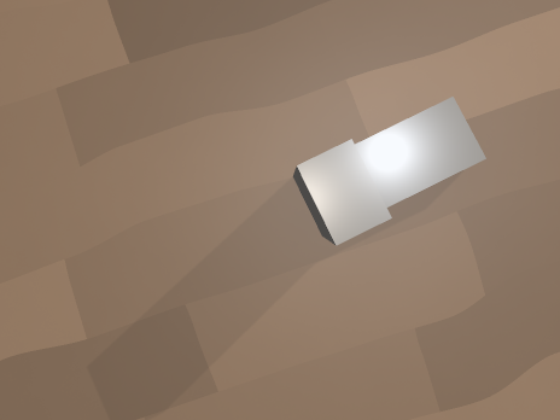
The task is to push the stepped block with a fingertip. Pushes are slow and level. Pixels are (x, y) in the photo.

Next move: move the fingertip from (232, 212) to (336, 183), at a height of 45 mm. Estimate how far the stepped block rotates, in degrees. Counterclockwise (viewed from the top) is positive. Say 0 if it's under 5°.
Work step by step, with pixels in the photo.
In the photo, it goes mostly right.
The center of mass is at (366, 177). Projected to the push's height, it's at (380, 173).
The push's line passes through the center of mass.
Pushing right, through the center of mass, slides it with almost no turn.
Answer: 0
